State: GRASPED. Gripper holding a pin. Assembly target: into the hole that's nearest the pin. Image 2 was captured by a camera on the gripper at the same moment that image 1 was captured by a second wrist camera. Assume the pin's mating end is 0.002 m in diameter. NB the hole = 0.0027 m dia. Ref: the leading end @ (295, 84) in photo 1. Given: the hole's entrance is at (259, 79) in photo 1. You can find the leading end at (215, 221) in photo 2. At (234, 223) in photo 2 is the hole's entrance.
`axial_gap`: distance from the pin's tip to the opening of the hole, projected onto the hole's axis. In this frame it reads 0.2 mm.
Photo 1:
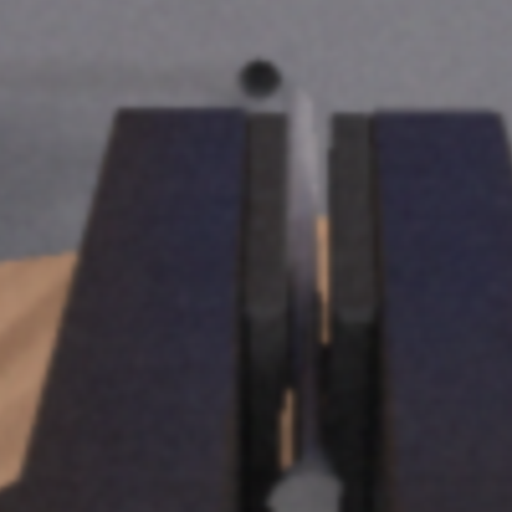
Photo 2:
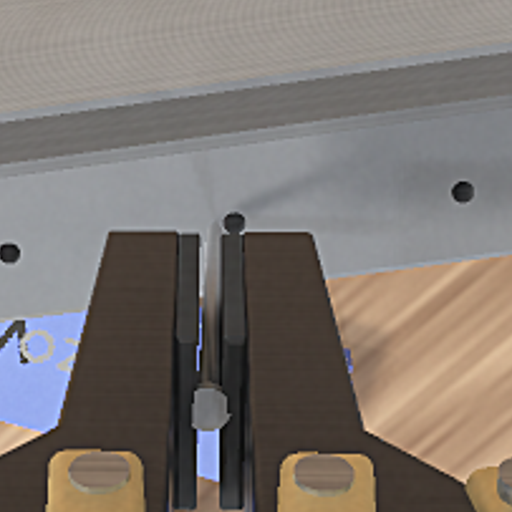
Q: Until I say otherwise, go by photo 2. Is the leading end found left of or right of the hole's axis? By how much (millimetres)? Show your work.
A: Leading end at (215, 221), hole at (234, 223)
Gap along the axis ≈ 0.2 mm
Pushed straight in, it lands at (215, 221)
Its miss has a component of 19.0 px left
Scale that way ≈ 8.56 px/mm
Offset = 19.0 / 8.56 = 2.2 mm
=> 2.2 mm left
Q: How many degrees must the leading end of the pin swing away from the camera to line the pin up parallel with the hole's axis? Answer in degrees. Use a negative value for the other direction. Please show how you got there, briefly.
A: If it were straight, the pin would be seen about 25° from end-on
It's seen about 23° from end-on
Its tail end leans 25 - 23 = 2° towards the camera, so its leading end points away from the camera
=> -2
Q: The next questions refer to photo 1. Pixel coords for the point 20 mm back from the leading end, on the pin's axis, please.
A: (302, 262)
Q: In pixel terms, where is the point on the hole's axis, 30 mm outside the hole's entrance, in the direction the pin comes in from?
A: (255, 350)
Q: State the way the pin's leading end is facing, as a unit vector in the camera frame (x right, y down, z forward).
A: [-0.02, -0.30, 0.95]
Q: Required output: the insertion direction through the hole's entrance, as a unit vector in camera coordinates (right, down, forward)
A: [-0.01, -0.27, 0.96]
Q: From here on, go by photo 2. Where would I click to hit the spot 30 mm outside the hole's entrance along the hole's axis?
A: (236, 355)
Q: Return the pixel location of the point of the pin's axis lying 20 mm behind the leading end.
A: (212, 300)
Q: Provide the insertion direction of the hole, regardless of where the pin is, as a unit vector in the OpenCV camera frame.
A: [0.01, -0.23, 0.97]
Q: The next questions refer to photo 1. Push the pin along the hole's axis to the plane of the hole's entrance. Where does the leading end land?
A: (295, 82)
